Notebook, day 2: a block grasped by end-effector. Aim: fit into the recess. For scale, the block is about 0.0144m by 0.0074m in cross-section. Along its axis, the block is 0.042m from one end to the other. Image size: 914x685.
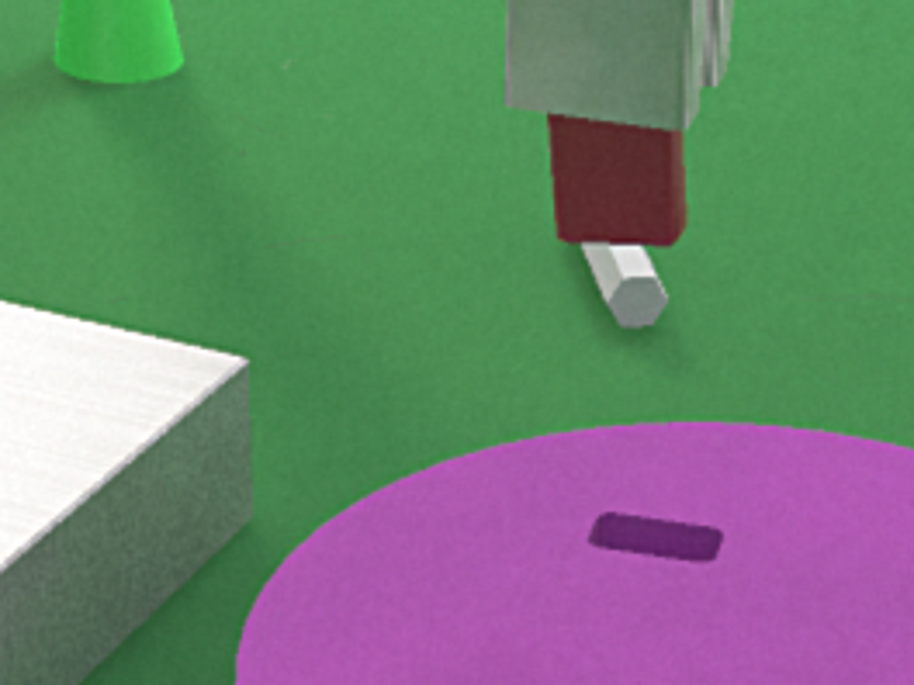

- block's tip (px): (622, 235)
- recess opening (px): (656, 537)
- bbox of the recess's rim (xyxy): [583, 510, 727, 565]
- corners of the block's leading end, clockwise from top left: (573, 223), (682, 227), (672, 247), (560, 242)
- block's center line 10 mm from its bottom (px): (617, 153)
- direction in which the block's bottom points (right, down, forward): [0.01, 0.88, 0.47]
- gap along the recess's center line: 35.1 mm
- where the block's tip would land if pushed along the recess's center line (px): (609, 498)

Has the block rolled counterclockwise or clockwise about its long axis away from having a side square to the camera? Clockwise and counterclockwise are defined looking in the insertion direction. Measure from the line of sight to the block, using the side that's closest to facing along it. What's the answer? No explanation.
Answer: clockwise

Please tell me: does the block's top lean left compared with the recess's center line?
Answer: yes

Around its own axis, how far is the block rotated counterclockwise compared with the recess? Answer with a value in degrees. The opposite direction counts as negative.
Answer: 0

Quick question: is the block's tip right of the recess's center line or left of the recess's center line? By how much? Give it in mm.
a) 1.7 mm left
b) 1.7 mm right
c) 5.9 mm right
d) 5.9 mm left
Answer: d

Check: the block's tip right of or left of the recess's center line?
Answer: left

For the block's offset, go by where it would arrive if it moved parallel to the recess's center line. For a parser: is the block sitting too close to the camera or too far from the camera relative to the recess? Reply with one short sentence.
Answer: It is too far from the camera.

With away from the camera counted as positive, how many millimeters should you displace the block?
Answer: -8.6 mm
